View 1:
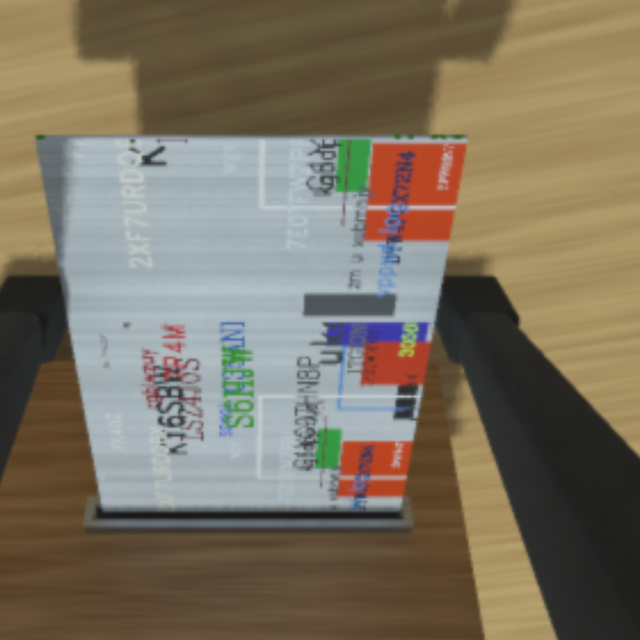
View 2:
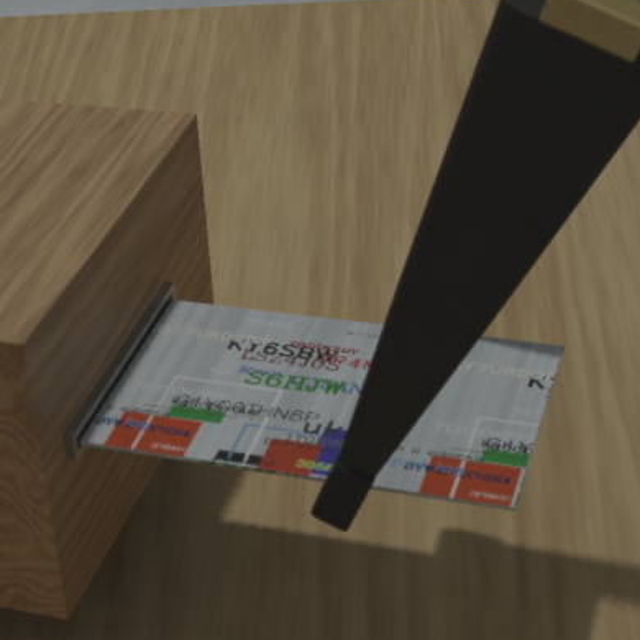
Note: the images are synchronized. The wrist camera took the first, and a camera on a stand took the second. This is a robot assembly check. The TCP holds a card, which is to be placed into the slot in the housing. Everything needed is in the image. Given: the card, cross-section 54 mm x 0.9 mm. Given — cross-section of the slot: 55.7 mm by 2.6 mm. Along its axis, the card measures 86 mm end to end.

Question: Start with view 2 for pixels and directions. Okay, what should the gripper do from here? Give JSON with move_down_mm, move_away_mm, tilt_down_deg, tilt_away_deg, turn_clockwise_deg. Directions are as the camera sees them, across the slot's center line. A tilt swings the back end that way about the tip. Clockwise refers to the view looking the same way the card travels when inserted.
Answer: {"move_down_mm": -0.4, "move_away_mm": 0.4, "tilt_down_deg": 0, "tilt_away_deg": 0, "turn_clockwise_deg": 0}
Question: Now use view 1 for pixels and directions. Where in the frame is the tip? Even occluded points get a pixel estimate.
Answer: [251, 510]
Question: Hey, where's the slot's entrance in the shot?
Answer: [248, 511]
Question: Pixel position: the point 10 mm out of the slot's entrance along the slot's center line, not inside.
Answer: [248, 480]
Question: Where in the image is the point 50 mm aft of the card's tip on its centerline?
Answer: [251, 327]
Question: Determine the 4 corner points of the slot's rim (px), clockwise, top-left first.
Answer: [96, 505], [400, 505], [402, 517], [94, 517]
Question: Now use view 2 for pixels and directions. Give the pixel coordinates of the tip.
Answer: [128, 368]
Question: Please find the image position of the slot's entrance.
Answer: [128, 366]
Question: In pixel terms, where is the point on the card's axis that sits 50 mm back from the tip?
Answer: [359, 399]
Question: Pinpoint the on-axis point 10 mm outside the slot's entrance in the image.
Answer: [172, 372]
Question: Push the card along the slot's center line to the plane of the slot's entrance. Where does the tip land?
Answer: [127, 368]
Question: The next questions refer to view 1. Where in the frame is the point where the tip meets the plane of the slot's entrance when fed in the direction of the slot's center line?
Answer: [251, 511]
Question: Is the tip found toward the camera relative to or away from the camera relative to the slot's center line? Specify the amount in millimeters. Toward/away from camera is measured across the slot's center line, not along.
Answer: away, 0.1 mm
